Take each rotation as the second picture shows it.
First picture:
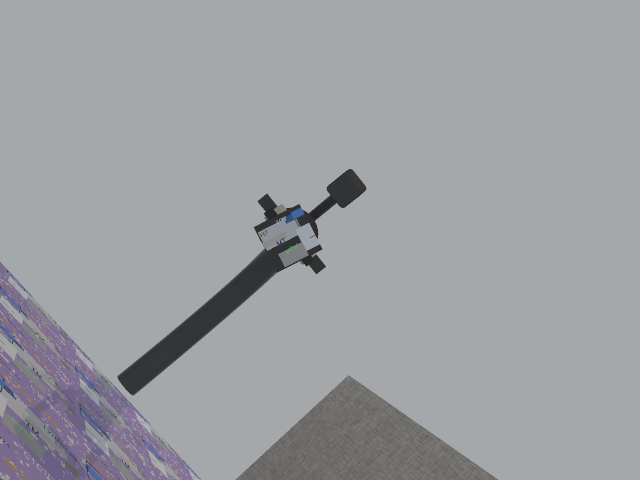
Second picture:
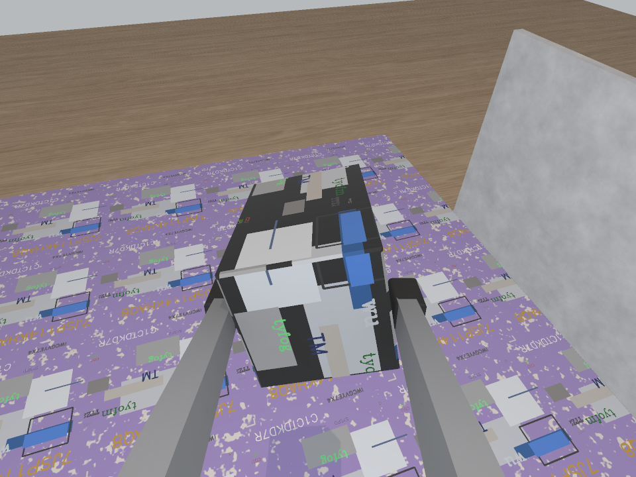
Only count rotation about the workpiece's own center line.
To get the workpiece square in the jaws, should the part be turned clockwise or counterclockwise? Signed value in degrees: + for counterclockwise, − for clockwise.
-12
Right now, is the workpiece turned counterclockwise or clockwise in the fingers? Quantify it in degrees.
Counterclockwise, 12°
